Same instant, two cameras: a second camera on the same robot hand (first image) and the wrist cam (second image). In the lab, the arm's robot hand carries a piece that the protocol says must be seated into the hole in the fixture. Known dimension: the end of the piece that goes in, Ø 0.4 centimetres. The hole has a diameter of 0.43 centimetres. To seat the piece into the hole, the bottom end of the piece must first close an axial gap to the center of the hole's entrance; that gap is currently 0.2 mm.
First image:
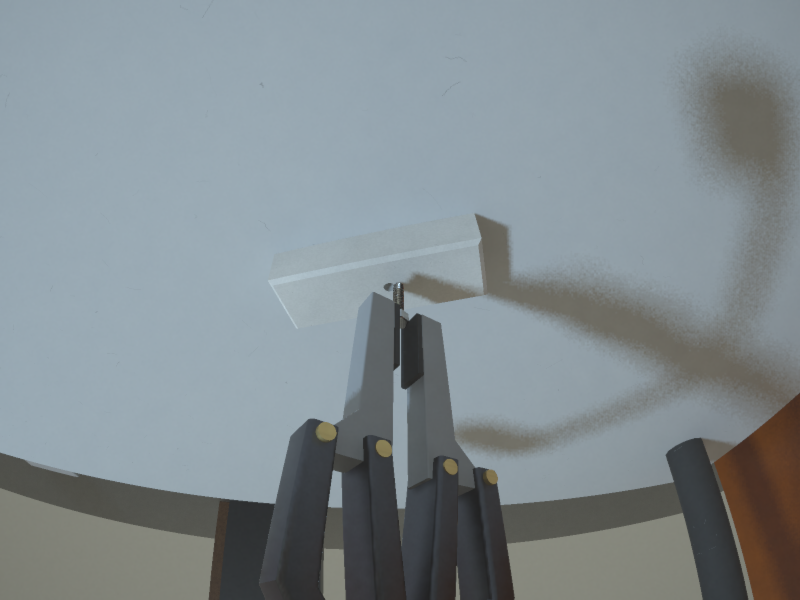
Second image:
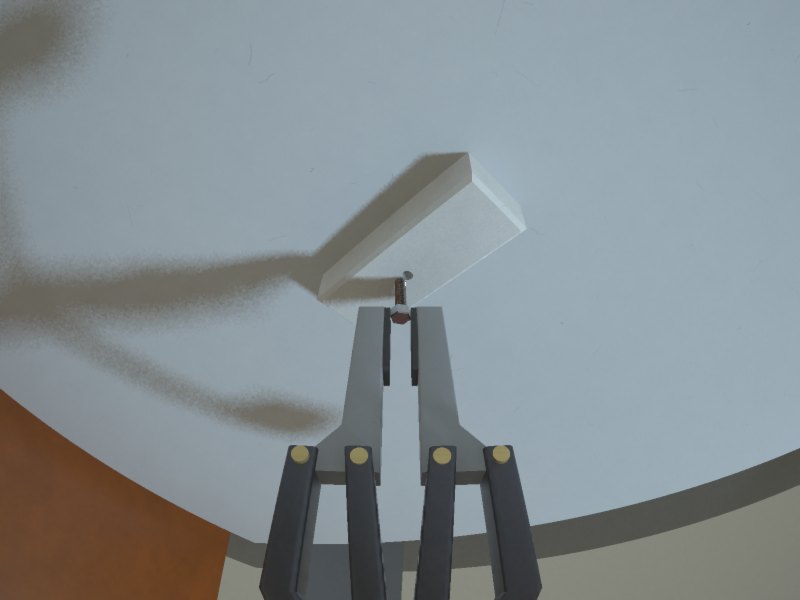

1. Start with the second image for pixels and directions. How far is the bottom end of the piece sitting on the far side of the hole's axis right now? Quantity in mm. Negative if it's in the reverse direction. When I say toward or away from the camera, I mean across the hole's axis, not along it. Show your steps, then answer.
The second image: tip at (400, 280), hole at (407, 275)
The first image: tip at (398, 285), hole at (389, 287)
Let g be the gap along the axis, d the offset away from the second image's camera, and s the offset to the right in the second image
s ≈ -2.2 mm
In the second image it looks 2.1 mm out along the axis: 0.66 g + 0.75 d + 0.01 s = 2.1
In the first image it looks -0.4 mm out along the axis: 0.7 g - 0.57 d - 0.43 s = -0.4
Solving: g = 0.2 mm, d = 2.6 mm
So: 2.6
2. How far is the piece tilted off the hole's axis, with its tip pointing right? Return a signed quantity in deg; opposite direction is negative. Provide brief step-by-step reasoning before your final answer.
Tip at (400, 280)
10 mm back along its center line: (400, 300)
If it were straight, that would be at (399, 300)
The difference has a component of 1.5 px right
At about 2.89 px/mm, that's 1.5 / 2.89 = 0.5 mm
Its tail end leans asin(0.5 / 10) = 3° that way, so its tip points left
So: -3
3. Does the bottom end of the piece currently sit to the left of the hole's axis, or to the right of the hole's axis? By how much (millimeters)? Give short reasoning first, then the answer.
Tip at (400, 280), hole at (407, 275)
Gap along the axis ≈ 0.2 mm
Pushed straight in, it lands at (400, 280)
Its miss has a component of 6.1 px left
Scale that way ≈ 2.77 px/mm
Offset = 6.1 / 2.77 = 2.2 mm
So: 2.2 mm left
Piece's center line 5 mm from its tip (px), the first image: (398, 295)
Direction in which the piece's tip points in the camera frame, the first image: [0.00, -0.71, 0.70]
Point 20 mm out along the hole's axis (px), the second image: (404, 315)
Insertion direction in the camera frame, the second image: [0.05, -0.71, 0.70]
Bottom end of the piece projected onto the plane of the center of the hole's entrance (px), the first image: (398, 285)
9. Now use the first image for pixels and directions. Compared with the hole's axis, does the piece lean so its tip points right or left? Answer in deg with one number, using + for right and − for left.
2
